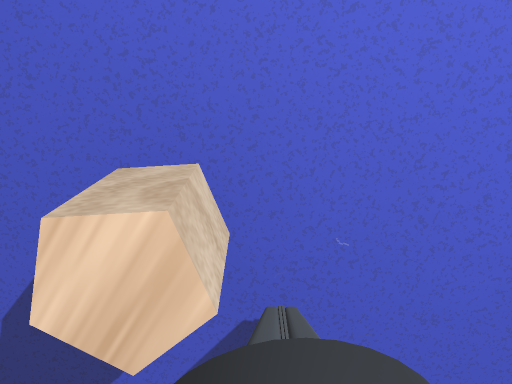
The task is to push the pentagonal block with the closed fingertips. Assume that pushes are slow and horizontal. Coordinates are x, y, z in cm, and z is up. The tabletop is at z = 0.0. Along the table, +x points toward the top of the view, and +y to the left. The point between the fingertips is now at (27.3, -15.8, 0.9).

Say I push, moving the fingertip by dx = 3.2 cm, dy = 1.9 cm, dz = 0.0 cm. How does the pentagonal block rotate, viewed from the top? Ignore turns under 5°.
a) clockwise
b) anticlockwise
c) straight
b

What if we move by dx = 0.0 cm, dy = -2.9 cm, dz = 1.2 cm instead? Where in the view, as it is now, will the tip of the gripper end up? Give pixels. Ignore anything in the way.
(382, 351)
